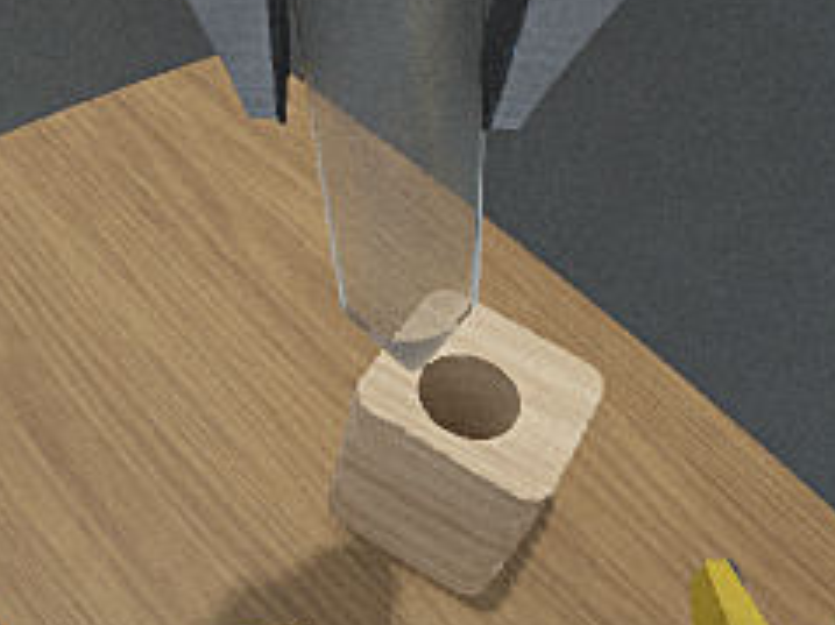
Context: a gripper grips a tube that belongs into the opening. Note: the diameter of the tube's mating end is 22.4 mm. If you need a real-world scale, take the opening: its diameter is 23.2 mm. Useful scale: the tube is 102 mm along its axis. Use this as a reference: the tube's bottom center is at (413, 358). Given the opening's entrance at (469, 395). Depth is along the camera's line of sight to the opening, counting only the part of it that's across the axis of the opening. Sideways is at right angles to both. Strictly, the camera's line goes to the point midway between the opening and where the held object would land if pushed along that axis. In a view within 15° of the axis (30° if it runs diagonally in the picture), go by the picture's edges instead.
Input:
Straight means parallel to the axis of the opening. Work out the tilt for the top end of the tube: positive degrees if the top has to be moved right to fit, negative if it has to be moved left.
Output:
+11.9°
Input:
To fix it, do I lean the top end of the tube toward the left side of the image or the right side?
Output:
Right side
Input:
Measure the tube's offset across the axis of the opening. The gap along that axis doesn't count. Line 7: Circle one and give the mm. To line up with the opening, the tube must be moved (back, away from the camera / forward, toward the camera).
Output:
Back, away from the camera, 19.0 mm
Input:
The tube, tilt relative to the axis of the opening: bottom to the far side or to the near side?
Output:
Far side
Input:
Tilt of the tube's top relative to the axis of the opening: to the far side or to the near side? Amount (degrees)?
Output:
8.8 degrees to the near side
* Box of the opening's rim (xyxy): [417, 353, 520, 440]
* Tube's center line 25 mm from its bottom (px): (407, 264)
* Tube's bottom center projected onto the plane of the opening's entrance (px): (386, 439)
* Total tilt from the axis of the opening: 14.7 degrees
